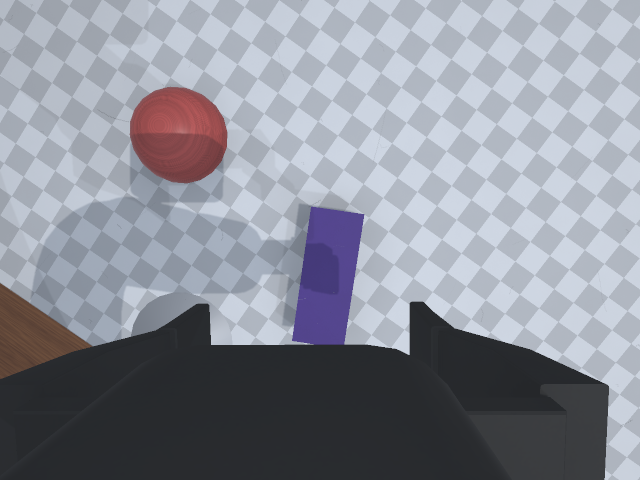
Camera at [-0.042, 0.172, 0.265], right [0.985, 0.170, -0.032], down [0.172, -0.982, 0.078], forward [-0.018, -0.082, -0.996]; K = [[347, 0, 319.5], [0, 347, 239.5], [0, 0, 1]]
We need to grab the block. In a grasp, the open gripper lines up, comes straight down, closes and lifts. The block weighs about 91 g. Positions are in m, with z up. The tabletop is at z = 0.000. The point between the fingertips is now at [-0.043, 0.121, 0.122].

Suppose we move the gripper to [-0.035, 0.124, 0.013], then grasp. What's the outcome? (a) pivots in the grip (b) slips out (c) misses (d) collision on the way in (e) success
e
